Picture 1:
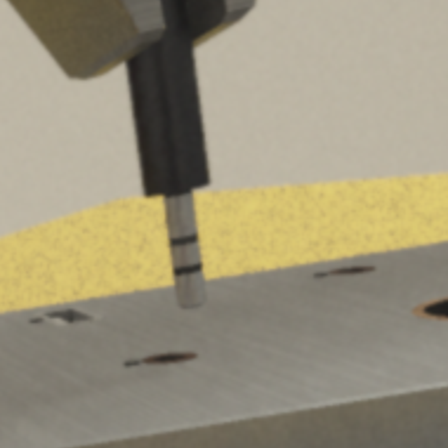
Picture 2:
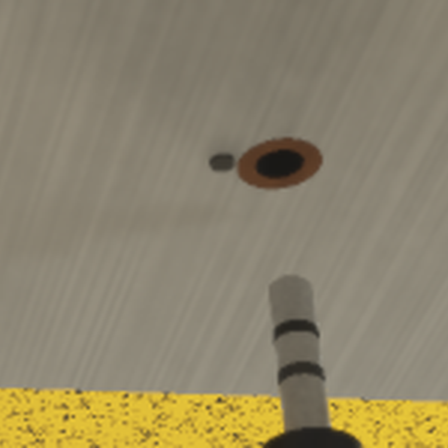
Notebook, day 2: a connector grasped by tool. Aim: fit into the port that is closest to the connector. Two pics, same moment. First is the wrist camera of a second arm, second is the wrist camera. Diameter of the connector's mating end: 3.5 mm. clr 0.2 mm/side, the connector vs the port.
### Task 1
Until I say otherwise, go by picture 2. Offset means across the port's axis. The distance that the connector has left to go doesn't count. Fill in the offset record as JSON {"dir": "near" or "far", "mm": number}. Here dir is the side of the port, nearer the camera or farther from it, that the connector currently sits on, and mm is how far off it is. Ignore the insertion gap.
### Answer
{"dir": "far", "mm": 5.8}

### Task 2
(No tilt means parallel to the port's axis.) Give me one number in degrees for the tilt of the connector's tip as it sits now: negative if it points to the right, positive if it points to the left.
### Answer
-3°

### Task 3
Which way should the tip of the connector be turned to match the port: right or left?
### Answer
Left

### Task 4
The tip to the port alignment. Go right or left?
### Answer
Right

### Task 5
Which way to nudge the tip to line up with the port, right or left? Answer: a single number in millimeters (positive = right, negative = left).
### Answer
1.0
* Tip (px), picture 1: [192, 306]
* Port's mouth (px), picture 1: [169, 358]
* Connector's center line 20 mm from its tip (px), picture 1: [170, 138]
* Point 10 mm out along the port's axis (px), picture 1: [164, 278]
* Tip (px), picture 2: [289, 283]
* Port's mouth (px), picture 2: [279, 163]
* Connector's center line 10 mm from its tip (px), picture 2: [304, 402]
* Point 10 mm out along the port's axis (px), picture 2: [301, 277]
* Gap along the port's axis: 7.0 mm
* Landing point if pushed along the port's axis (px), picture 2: [275, 205]
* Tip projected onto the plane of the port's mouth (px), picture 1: [195, 363]

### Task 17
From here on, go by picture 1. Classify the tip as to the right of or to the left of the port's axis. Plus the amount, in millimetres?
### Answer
3.1 mm right
